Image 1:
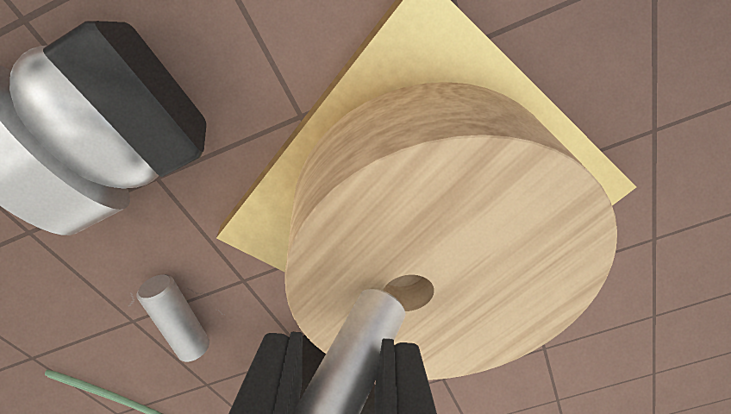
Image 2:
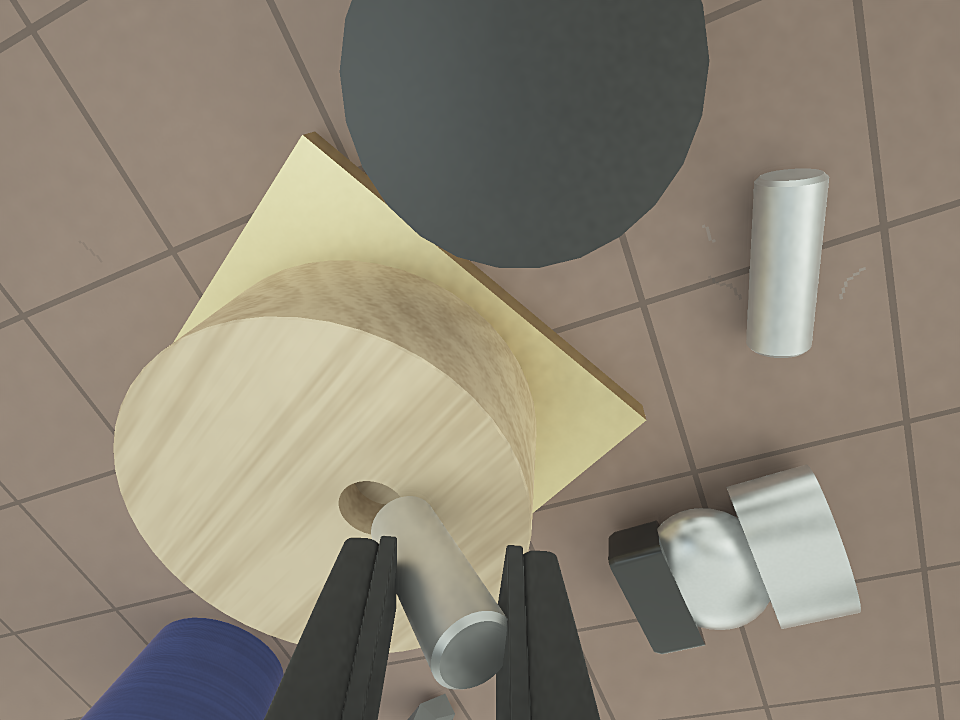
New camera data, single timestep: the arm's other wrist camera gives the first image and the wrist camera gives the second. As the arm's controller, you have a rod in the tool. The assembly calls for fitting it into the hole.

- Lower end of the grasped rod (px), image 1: [383, 302]
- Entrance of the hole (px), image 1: [408, 293]
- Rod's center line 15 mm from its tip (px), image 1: [355, 357]
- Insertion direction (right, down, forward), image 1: [-0.08, -0.57, 0.82]
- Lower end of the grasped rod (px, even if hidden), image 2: [402, 523]
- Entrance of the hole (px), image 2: [372, 508]
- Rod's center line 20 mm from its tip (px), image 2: [439, 590]
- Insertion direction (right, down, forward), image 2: [0.11, -0.45, 0.89]
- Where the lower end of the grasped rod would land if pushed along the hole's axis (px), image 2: [405, 513]
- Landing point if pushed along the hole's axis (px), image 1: [382, 294]

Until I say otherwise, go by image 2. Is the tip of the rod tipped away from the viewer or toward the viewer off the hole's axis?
Away

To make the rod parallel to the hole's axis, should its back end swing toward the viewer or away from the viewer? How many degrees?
21° away

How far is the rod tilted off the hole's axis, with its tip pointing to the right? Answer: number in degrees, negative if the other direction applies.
-25

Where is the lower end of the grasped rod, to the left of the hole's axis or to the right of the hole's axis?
Right

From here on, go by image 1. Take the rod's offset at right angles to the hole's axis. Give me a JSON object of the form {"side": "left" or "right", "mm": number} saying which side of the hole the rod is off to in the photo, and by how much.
{"side": "left", "mm": 6.2}

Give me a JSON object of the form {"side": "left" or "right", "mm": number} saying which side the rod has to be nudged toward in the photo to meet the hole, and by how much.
{"side": "right", "mm": 6.2}
